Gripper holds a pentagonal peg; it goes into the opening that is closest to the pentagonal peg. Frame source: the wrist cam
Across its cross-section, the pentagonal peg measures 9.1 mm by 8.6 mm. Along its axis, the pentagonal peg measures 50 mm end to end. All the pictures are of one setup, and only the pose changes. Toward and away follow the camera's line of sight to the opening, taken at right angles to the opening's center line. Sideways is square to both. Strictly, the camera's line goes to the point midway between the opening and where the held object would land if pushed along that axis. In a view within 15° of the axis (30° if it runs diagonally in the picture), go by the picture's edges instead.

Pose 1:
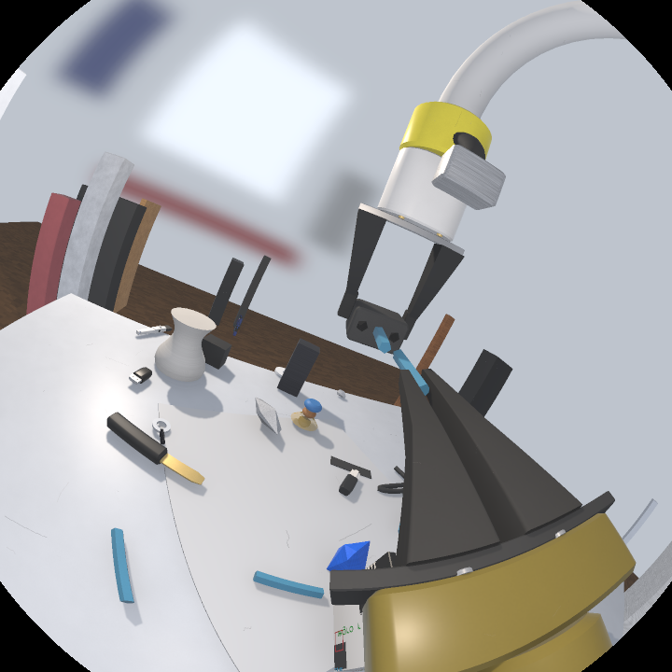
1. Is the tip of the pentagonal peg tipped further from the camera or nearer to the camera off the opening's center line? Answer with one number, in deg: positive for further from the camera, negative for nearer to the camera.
-4
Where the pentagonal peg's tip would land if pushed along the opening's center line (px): (391, 341)
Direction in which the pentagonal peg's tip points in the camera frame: [-0.09, -0.36, 0.93]

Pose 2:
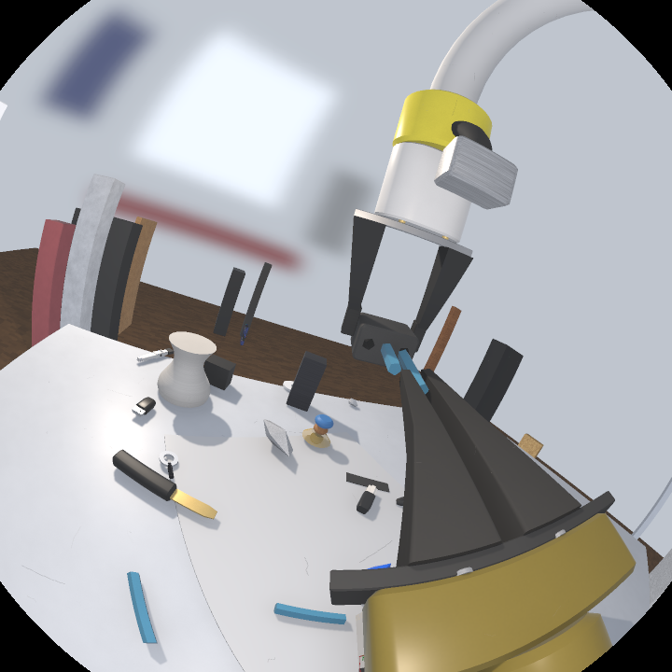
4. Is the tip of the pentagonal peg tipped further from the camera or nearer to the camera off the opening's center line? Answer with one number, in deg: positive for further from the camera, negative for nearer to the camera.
0
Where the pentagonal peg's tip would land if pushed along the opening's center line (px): (401, 352)
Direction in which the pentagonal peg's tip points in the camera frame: [0.01, -0.35, 0.94]

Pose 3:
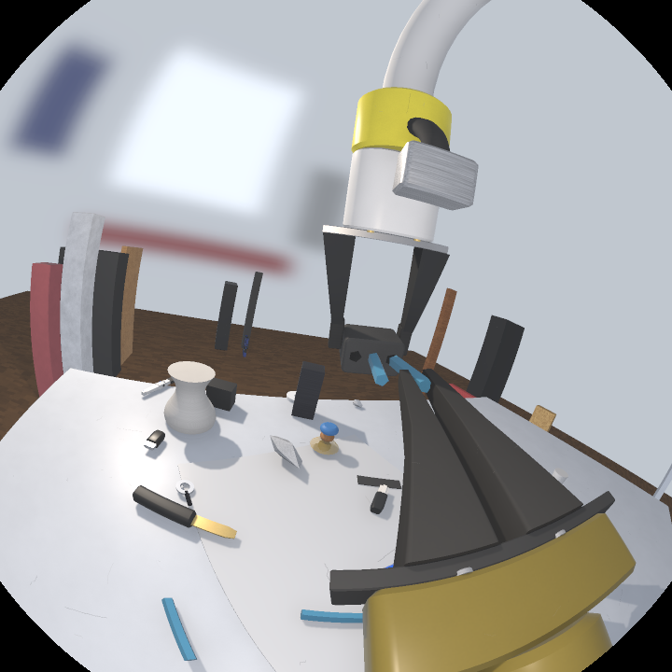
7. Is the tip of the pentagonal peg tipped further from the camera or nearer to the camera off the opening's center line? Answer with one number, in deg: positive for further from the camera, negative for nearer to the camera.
+4
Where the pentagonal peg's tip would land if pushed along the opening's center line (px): (391, 356)
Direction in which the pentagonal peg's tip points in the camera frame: [-0.17, -0.20, 0.97]

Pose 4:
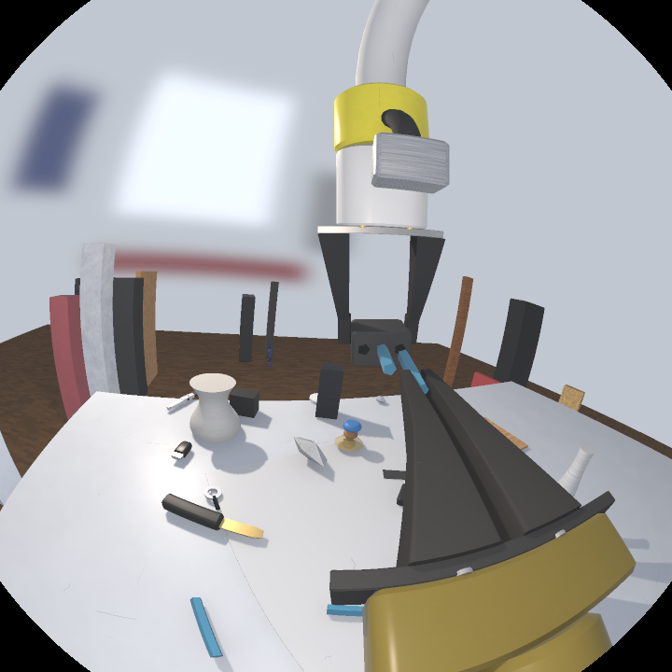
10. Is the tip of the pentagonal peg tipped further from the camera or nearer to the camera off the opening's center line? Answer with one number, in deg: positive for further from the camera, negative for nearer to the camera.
0
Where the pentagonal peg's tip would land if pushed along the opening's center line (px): (400, 349)
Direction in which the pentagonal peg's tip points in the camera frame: [0.01, -0.35, 0.94]

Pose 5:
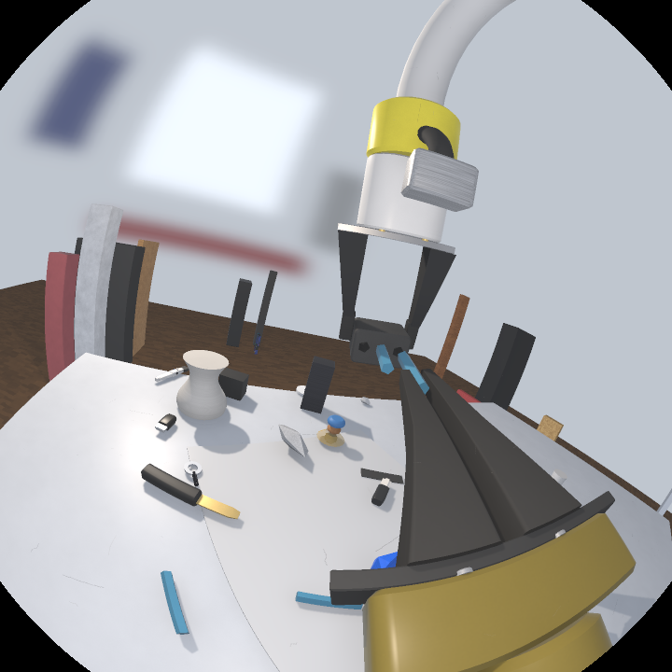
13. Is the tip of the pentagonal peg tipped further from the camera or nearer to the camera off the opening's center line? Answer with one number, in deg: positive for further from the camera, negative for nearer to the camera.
+2
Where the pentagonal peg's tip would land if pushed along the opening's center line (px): (398, 347)
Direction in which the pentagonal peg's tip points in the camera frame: [0.01, -0.31, 0.95]

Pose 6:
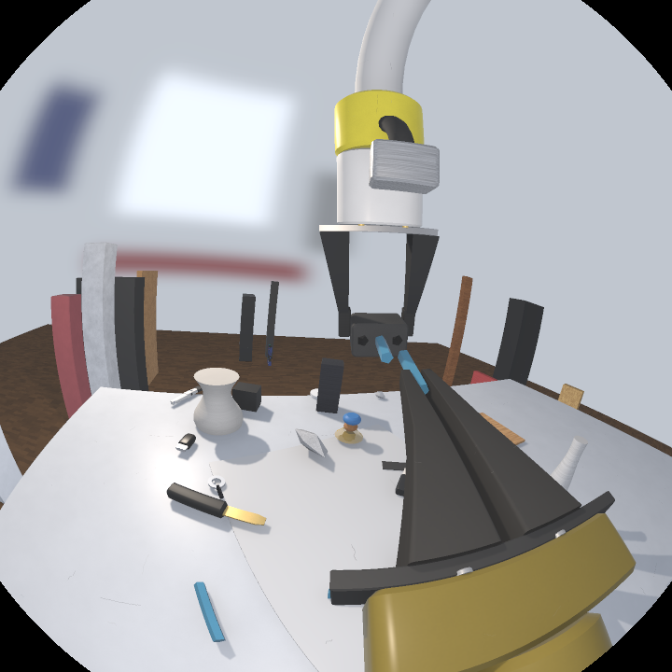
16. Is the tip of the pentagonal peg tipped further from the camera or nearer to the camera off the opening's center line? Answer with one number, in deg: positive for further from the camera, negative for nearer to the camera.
0
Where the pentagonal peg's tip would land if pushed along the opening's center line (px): (396, 342)
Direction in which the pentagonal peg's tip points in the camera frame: [0.01, -0.35, 0.94]

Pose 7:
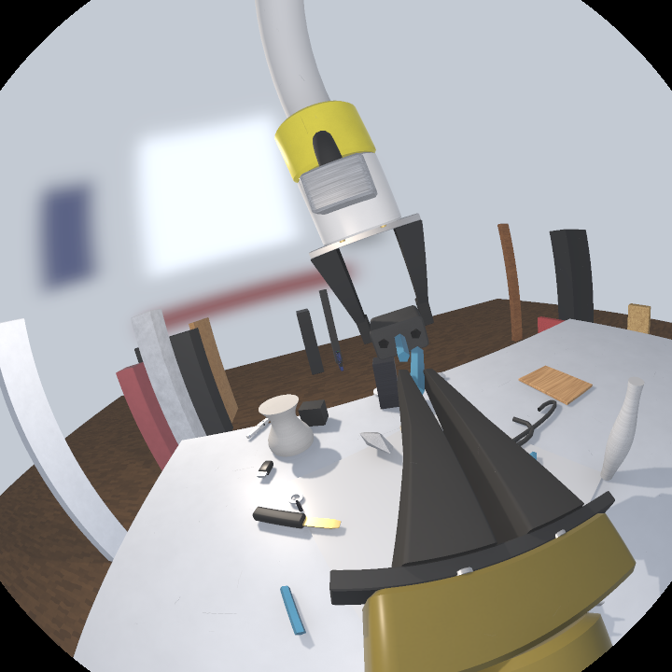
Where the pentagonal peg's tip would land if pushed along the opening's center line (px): (412, 336)
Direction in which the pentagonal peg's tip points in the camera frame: [0.27, -0.43, 0.86]

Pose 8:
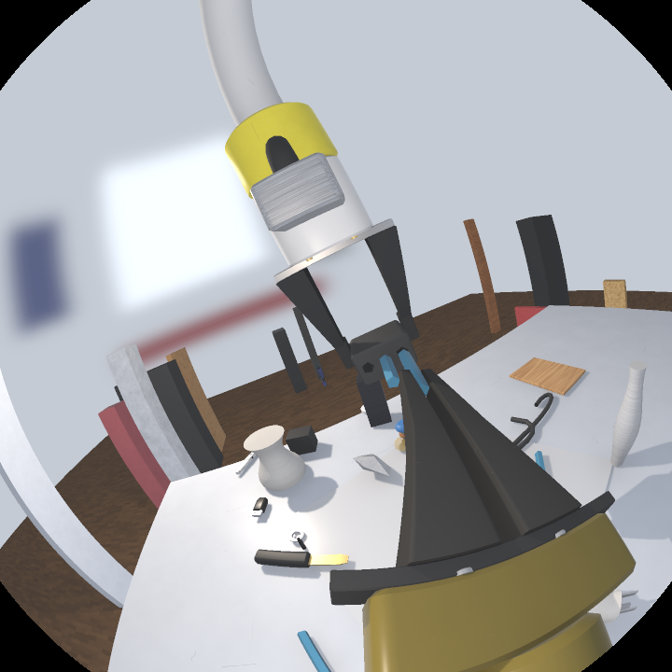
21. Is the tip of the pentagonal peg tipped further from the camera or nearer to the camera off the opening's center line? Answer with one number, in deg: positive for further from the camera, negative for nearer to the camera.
0
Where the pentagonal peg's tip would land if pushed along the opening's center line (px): (402, 352)
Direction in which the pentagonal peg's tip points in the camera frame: [0.01, -0.35, 0.94]
